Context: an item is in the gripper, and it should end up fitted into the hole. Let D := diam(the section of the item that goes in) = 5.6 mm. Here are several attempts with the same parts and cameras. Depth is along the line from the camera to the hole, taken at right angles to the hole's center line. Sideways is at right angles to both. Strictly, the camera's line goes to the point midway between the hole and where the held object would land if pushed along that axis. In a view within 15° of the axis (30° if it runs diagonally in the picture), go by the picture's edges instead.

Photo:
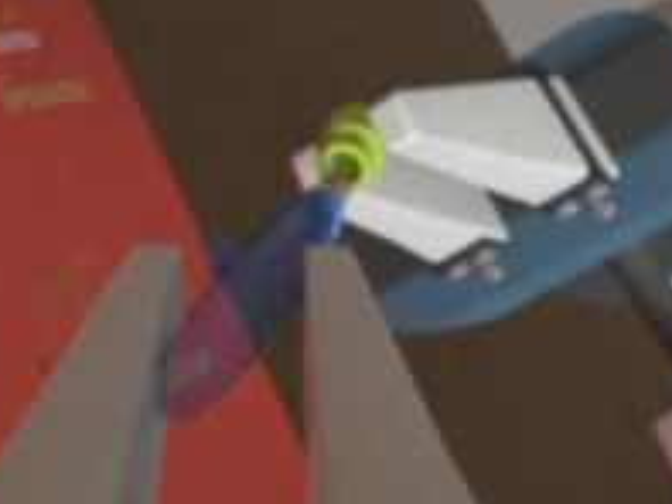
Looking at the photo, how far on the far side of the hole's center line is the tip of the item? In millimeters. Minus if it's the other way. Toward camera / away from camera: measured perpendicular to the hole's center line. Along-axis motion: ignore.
2.3

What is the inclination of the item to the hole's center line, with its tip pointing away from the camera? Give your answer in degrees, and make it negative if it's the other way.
-3

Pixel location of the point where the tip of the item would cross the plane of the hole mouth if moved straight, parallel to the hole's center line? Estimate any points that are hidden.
[339, 180]

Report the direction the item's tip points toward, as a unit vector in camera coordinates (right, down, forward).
[0.32, -0.15, 0.93]

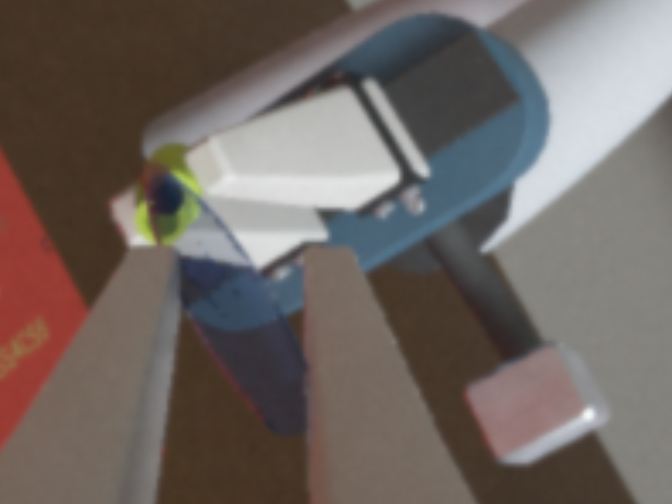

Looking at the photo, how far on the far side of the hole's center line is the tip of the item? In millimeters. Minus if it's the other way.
-8.7

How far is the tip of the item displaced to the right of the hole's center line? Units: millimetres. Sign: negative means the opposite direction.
-3.5

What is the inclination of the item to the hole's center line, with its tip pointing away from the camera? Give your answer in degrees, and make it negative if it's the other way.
7

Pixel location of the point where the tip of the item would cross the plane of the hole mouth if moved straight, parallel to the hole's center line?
[156, 172]

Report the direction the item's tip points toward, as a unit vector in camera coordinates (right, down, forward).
[-0.30, -0.20, 0.93]

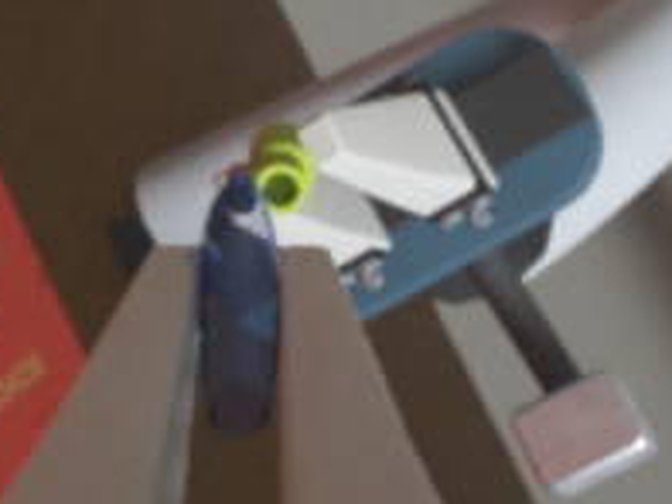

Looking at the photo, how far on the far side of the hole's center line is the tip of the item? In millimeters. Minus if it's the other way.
-2.4

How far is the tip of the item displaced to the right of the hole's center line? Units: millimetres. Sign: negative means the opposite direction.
-7.0

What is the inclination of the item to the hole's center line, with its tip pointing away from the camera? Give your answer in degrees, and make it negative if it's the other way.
-3

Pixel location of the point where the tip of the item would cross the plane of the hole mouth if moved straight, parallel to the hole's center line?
[242, 175]

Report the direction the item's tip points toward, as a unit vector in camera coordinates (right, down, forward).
[0.00, -0.19, 0.98]

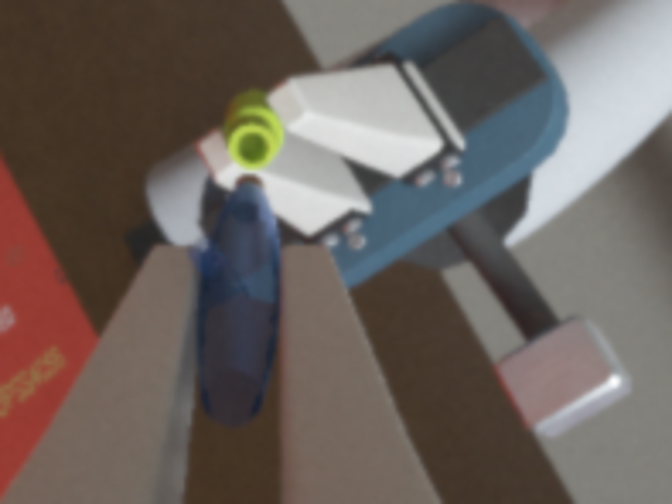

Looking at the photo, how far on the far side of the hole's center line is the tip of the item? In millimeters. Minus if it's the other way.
0.0

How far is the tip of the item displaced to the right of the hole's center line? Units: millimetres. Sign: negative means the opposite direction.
0.0

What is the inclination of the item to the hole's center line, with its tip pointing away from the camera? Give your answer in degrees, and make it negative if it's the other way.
0

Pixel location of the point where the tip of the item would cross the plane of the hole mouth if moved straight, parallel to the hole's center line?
[252, 147]

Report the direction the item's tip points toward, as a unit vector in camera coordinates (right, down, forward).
[0.02, -0.14, 0.99]

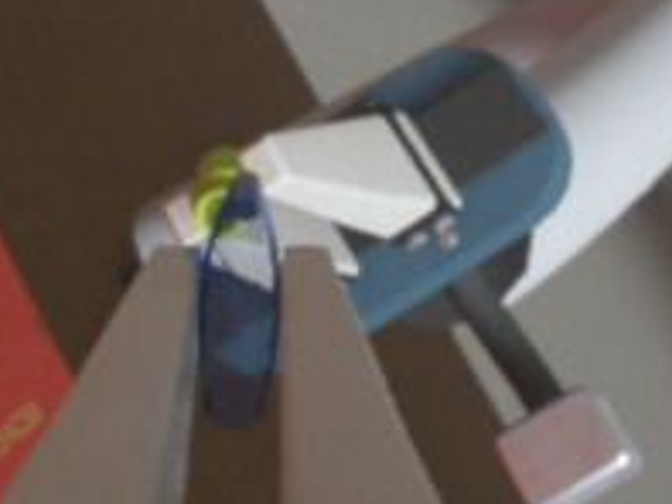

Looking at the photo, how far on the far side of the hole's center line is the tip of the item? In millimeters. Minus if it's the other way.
-6.5

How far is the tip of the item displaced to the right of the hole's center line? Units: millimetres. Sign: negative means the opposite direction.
3.7

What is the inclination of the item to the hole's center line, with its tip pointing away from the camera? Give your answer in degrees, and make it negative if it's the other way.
-2

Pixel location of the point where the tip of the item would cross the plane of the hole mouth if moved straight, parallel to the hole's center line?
[246, 183]

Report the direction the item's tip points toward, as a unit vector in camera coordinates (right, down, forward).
[0.01, -0.16, 0.99]

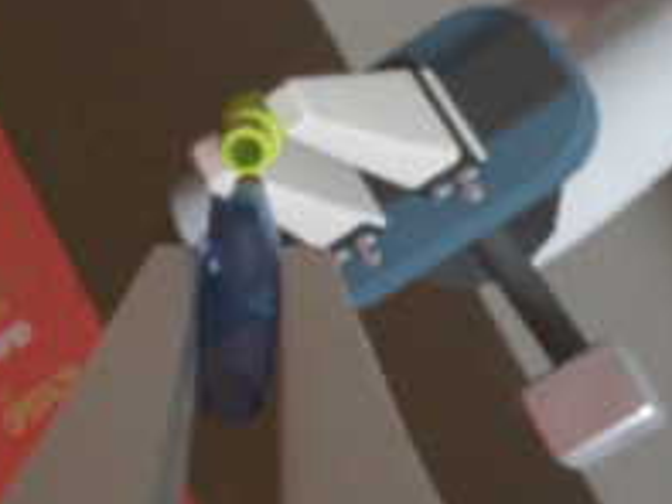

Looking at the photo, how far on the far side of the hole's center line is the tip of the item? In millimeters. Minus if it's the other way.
3.2

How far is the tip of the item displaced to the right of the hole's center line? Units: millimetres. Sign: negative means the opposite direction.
1.9

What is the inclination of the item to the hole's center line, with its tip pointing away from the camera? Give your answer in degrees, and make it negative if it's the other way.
0

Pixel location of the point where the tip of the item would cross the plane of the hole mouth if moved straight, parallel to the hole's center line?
[252, 171]

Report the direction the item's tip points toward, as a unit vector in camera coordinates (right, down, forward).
[0.02, -0.14, 0.99]

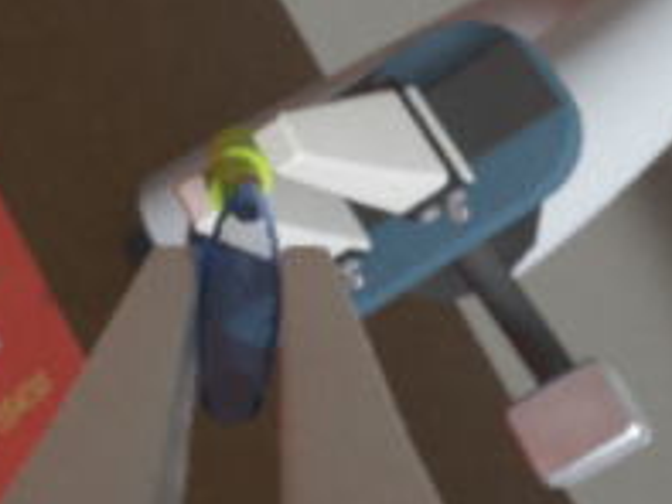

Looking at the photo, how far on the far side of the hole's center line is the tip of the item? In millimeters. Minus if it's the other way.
-1.6

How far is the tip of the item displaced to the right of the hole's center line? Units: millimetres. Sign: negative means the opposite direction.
2.2

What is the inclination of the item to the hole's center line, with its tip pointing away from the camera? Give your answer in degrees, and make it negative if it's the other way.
0

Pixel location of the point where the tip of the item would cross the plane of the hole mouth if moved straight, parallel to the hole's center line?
[249, 187]

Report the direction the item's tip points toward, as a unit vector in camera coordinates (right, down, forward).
[0.02, -0.14, 0.99]
